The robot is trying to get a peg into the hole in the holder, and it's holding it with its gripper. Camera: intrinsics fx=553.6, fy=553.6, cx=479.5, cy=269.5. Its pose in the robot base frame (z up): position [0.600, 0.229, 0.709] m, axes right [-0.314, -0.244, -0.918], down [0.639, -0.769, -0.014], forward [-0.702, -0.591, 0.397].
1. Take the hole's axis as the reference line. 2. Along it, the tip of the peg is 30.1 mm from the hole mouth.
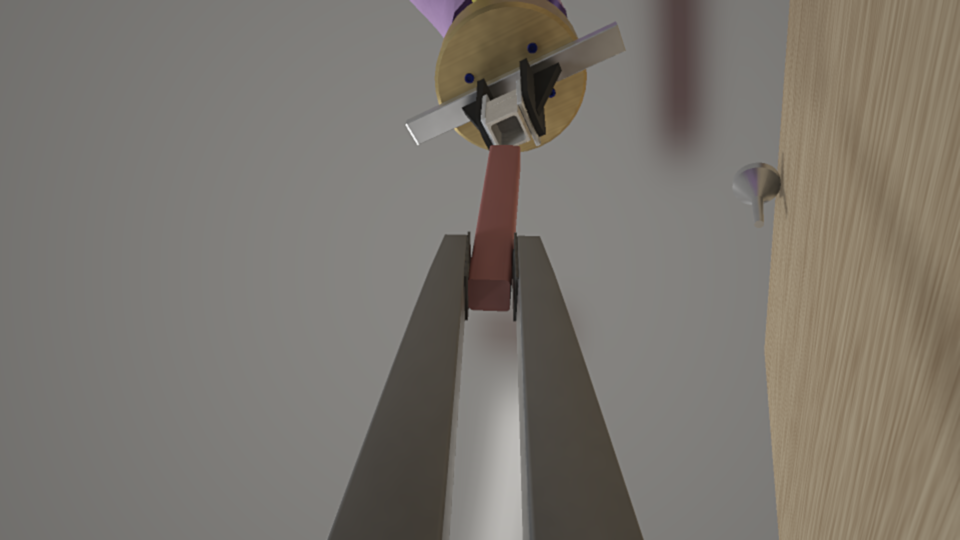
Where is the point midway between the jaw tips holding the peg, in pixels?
x=491, y=253

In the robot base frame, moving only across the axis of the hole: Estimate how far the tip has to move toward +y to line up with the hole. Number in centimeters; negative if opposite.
-0.3

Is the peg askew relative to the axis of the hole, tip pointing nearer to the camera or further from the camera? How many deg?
Nearer, 2°

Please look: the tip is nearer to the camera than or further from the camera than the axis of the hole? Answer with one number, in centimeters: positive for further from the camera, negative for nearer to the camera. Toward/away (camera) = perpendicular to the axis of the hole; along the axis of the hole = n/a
-0.3

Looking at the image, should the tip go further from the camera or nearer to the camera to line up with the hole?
Further

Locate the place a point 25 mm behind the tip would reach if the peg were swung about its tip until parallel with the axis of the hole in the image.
x=505, y=193

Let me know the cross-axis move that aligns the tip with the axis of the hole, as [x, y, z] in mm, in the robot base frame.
[-0.2, -3.4, -0.6]

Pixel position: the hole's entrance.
x=508, y=132

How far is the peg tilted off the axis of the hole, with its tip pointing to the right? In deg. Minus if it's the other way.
+3

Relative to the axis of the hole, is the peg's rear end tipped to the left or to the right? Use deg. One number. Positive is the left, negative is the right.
+3

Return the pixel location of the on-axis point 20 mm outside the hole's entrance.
x=508, y=154

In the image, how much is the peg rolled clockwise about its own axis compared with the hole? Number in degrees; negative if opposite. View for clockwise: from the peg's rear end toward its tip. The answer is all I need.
+24

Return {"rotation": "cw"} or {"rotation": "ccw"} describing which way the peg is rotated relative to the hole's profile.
{"rotation": "cw"}

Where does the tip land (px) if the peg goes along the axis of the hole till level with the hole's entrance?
x=505, y=125

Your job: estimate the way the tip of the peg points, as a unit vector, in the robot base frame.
[-0.97, 0.02, 0.23]

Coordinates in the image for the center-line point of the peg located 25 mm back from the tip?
x=500, y=195

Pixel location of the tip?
x=505, y=159

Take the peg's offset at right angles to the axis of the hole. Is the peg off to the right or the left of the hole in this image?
The left

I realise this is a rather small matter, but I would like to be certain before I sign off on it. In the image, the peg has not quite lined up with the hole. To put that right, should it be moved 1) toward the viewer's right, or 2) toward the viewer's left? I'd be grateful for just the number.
1
